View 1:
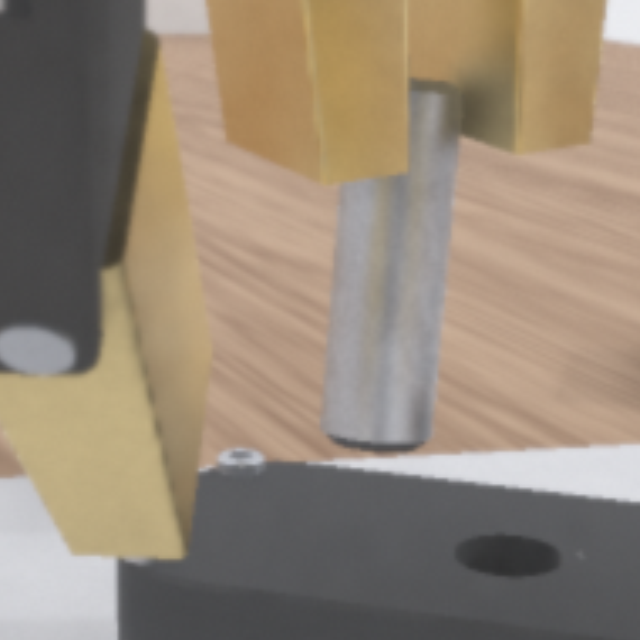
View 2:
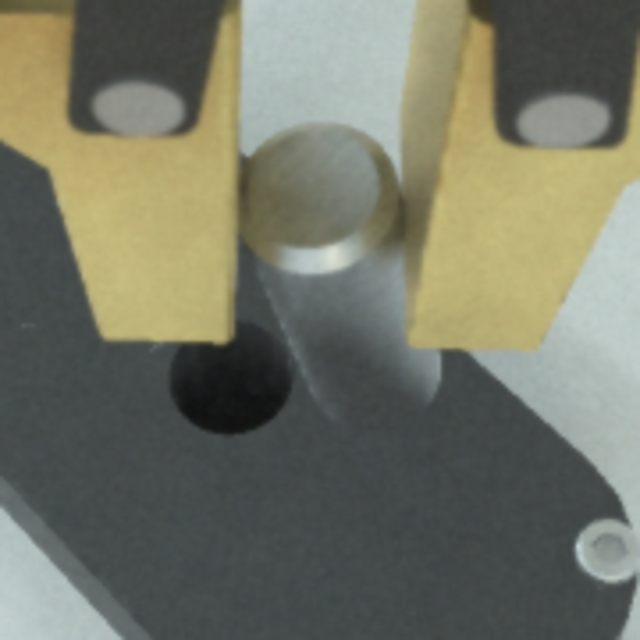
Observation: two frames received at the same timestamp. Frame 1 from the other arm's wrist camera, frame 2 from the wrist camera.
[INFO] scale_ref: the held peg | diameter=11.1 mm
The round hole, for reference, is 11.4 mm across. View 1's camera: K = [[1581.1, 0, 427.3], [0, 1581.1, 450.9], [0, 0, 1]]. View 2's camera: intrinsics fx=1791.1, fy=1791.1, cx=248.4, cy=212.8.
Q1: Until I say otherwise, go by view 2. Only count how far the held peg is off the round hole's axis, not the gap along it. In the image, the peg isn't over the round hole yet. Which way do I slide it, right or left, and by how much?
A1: Left, 12.5 mm
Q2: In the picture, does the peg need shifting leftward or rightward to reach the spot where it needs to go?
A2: It needs shifting leftward.
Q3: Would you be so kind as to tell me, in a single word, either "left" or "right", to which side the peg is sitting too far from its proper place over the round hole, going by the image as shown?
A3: right
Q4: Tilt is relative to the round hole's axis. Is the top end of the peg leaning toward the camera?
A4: Yes
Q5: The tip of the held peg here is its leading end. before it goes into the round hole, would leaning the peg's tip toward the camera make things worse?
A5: no
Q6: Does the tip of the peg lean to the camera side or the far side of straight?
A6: It leans to the far side, by 3.5°.
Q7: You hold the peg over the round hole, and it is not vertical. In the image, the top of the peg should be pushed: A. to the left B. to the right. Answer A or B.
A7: B
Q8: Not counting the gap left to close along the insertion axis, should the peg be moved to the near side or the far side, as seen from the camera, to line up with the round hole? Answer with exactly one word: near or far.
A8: far
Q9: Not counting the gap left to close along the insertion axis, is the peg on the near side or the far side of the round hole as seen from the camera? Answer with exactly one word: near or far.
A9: near
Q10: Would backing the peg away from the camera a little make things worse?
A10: No
